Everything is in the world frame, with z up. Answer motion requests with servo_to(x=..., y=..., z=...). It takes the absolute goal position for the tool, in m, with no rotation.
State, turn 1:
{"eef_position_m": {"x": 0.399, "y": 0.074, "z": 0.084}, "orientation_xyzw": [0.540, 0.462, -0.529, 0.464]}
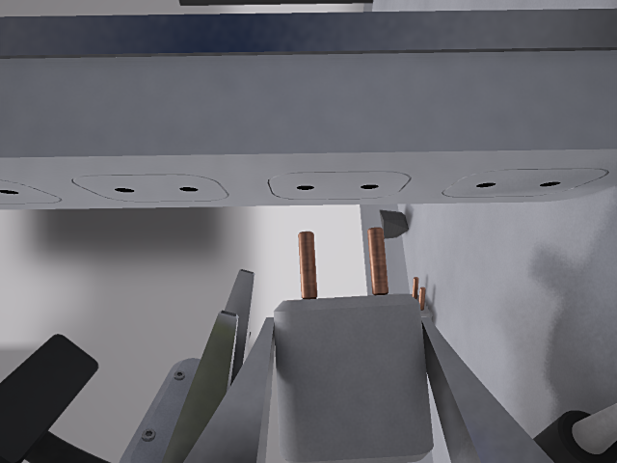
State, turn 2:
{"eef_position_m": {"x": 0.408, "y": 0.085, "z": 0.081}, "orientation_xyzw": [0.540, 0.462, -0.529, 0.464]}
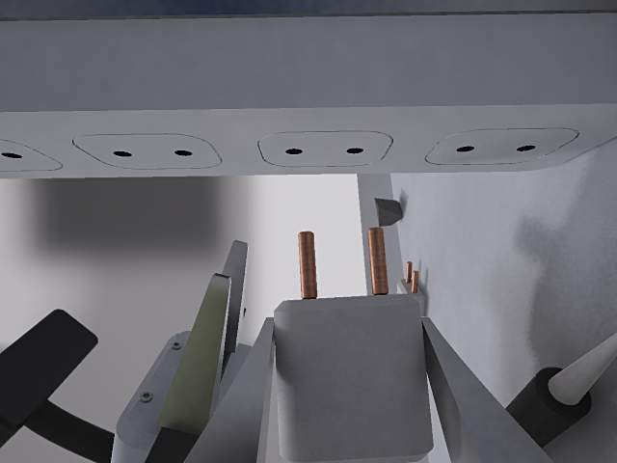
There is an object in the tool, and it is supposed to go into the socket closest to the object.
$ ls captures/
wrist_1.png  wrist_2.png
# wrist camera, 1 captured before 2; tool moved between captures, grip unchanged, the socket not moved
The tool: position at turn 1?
{"x": 0.399, "y": 0.074, "z": 0.084}

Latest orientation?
[0.540, 0.462, -0.529, 0.464]
